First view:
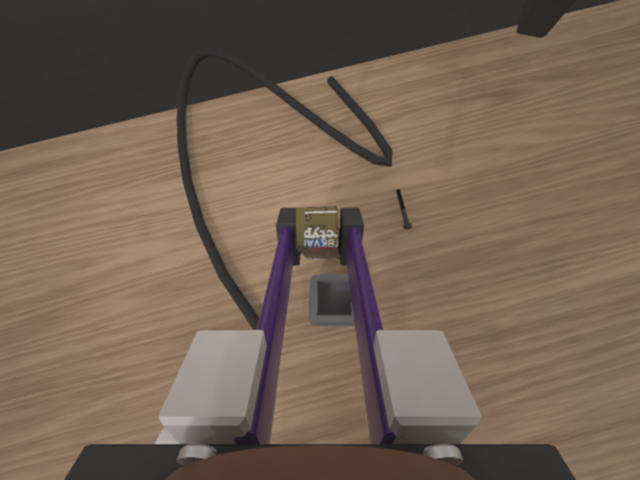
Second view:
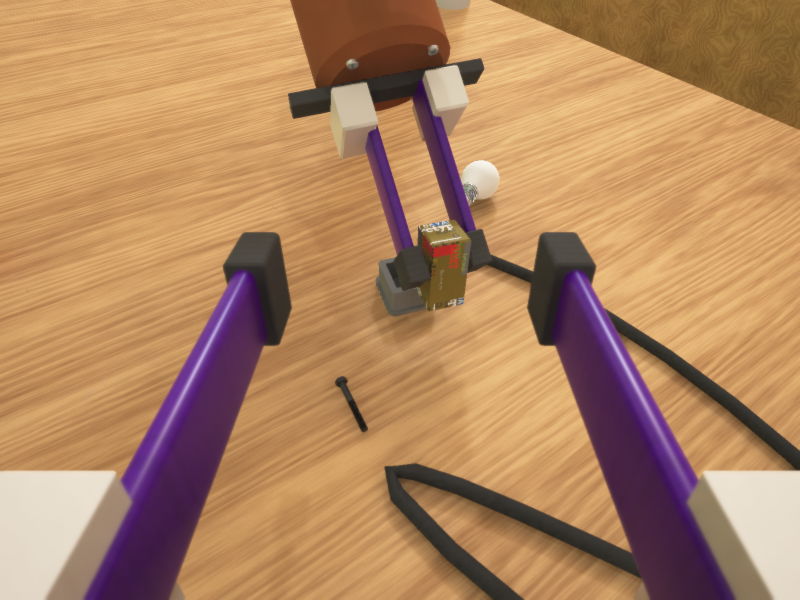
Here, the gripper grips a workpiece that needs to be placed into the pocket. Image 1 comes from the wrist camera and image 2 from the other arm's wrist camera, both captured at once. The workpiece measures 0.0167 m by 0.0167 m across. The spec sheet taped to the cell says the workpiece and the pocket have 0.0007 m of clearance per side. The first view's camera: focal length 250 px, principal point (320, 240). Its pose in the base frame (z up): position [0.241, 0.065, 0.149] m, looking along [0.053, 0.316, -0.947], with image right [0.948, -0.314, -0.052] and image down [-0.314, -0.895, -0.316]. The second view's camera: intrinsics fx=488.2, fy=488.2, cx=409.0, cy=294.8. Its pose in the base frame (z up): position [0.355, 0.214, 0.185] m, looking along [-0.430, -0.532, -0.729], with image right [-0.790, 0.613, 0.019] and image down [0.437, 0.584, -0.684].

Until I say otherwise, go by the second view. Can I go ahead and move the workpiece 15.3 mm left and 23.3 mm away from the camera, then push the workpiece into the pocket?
Not yet. Tilt the workpiece's back end 7° toward the camera, pivoting on its tip. Then make that move, and push it straight in.
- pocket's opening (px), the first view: (334, 297)
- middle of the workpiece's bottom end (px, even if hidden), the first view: (323, 243)
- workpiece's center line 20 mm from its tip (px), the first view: (319, 235)
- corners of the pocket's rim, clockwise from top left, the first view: (316, 280), (350, 280), (351, 315), (316, 315)
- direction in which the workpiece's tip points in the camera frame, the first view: [0.09, 0.21, 0.97]
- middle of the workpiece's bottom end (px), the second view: (439, 297)
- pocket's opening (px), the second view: (408, 271)
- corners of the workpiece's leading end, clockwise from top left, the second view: (417, 290), (448, 284), (461, 304), (429, 311)
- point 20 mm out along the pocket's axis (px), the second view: (408, 241)
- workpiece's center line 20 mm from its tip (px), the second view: (442, 261)
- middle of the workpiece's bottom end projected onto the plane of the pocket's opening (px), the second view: (438, 308)
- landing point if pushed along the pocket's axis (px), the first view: (324, 247)
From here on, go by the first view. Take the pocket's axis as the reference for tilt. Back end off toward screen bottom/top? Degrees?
Toward screen bottom, 6°
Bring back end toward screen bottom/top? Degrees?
Toward screen top, 6°
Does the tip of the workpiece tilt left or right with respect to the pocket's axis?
right
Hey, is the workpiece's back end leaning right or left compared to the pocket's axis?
left
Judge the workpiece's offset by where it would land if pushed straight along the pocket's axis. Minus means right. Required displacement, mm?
-5.1 mm
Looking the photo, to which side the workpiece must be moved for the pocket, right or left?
Right
